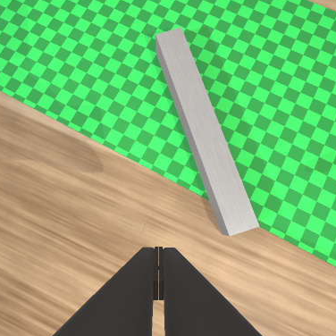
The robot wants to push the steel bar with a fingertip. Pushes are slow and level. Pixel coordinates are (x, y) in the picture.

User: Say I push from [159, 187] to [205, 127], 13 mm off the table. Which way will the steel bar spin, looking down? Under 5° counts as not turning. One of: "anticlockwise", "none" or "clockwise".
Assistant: anticlockwise
